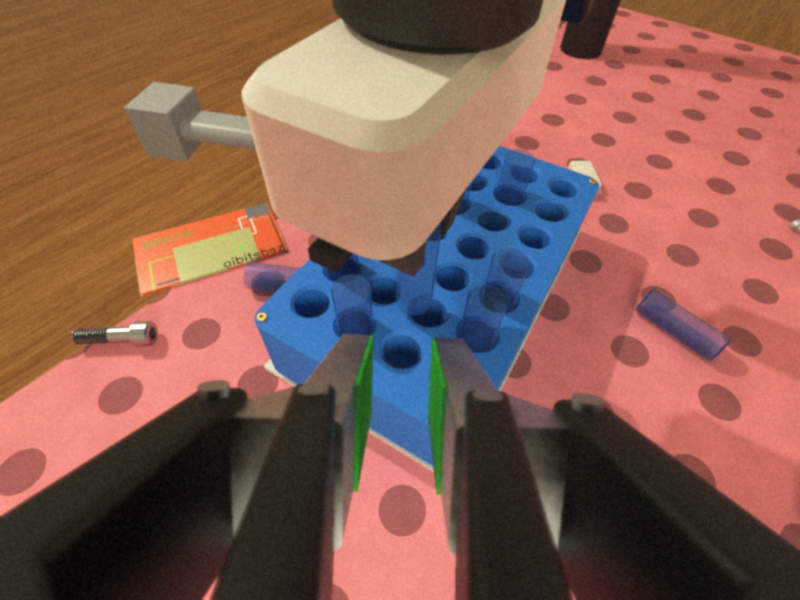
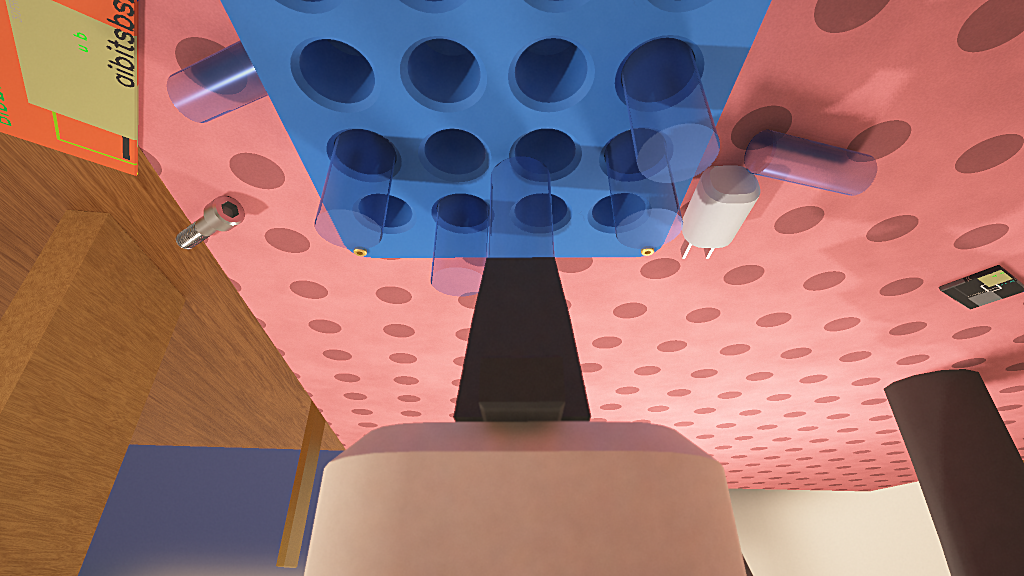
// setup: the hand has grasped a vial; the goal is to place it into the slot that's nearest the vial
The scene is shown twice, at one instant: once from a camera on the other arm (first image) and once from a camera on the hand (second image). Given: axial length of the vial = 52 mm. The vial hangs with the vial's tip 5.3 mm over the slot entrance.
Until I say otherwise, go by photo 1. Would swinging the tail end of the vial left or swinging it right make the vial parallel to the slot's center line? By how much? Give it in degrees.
0°
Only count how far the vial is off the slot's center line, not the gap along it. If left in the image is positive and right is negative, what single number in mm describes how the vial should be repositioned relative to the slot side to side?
-8 mm
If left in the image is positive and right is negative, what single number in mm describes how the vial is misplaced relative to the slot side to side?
+8 mm
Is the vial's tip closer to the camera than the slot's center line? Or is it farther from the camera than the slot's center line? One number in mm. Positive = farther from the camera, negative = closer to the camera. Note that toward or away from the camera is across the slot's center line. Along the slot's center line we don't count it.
1
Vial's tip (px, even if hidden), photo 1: (414, 301)
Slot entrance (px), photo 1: (429, 310)
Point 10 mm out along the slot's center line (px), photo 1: (430, 298)
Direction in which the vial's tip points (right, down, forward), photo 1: [-0.03, 0.61, 0.79]
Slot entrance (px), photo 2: (545, 156)
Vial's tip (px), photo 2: (520, 176)
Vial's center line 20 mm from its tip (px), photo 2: (521, 227)
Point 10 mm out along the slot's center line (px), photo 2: (546, 180)
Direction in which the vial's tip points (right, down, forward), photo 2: [0.00, -0.86, 0.51]
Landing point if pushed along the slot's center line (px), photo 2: (520, 163)
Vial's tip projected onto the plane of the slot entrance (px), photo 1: (413, 308)
